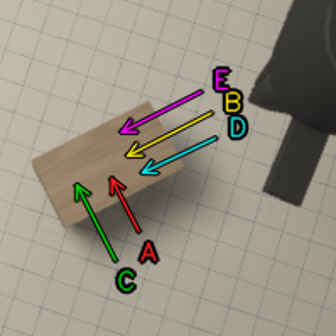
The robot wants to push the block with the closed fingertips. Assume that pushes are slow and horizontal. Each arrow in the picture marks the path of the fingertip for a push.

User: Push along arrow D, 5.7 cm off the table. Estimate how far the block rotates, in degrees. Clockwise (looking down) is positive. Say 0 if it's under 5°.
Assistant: 15
